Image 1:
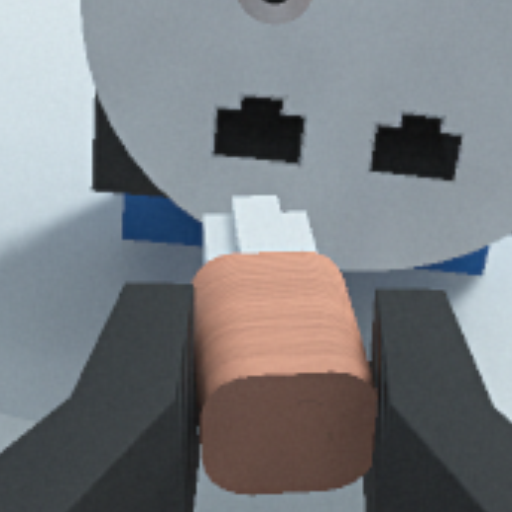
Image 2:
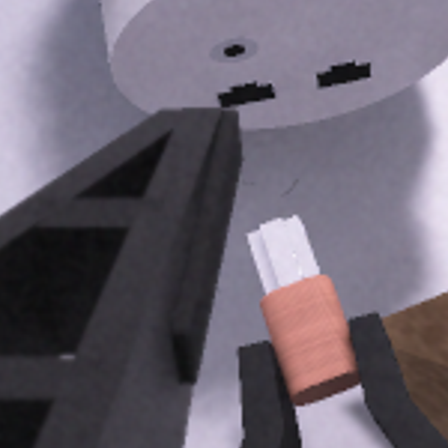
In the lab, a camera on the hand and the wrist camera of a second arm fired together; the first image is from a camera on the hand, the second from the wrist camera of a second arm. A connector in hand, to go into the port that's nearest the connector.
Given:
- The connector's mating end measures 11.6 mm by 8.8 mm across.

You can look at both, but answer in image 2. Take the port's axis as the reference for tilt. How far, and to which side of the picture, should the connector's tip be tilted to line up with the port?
7° to the right

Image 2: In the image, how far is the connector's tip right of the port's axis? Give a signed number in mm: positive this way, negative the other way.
+0.4

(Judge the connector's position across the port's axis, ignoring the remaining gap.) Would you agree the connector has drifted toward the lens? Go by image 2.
Yes

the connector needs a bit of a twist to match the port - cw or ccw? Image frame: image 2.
cw

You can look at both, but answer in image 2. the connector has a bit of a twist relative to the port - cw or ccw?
ccw

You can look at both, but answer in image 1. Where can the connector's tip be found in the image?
(254, 237)

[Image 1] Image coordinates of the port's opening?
(258, 135)

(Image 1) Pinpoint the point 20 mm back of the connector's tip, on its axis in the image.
(271, 331)

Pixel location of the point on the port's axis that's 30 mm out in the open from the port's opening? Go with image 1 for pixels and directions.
(250, 231)

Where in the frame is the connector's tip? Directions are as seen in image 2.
(274, 229)

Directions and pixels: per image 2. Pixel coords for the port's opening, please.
(246, 95)

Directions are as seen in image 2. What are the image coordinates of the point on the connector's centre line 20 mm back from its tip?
(303, 313)

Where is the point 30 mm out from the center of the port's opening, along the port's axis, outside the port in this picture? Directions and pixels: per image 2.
(270, 216)

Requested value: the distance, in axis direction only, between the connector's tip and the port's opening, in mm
33.5 mm

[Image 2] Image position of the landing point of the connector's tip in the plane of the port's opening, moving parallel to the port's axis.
(248, 93)

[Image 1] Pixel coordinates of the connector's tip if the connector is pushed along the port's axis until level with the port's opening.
(262, 130)

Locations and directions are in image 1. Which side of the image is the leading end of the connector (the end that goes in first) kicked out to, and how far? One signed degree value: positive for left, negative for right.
7°
